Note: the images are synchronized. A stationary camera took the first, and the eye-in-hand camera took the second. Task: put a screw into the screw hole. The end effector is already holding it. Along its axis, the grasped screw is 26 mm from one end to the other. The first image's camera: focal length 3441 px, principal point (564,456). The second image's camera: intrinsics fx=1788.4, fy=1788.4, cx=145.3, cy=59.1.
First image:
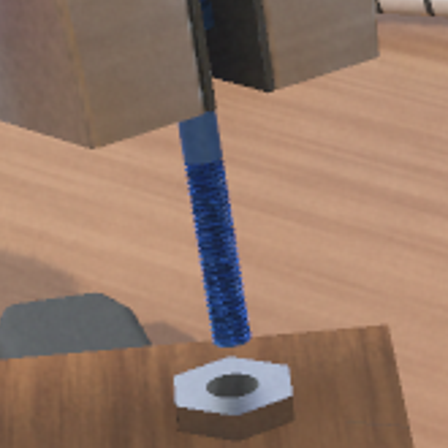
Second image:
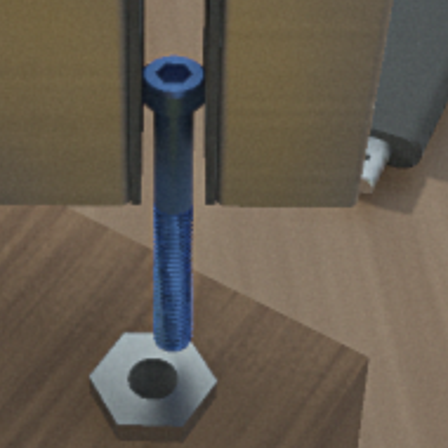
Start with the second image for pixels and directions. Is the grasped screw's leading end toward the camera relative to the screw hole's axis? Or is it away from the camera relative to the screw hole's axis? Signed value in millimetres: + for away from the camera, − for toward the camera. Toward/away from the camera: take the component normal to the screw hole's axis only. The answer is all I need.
1.9

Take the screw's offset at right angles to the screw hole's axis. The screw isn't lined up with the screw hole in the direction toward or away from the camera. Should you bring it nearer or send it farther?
Nearer

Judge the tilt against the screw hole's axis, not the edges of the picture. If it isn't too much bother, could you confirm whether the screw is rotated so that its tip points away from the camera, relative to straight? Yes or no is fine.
No

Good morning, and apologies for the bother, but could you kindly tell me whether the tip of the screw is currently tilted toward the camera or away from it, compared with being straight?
Toward
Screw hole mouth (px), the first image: (232,385)
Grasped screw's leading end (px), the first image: (232,341)
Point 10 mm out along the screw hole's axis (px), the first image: (221,264)
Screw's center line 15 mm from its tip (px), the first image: (202,151)
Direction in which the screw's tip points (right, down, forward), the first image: [0.11, 0.92, 0.38]
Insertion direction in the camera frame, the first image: [0.03, 0.88, 0.47]
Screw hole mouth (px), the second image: (152,378)
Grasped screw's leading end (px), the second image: (172,339)
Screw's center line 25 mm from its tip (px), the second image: (173,88)
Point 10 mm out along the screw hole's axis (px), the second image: (151,299)
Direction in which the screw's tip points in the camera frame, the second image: [0.01, 0.80, 0.61]
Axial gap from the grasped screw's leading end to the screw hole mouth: 2.5 mm
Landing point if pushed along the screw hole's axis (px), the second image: (172,359)
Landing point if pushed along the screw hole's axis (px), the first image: (234,371)
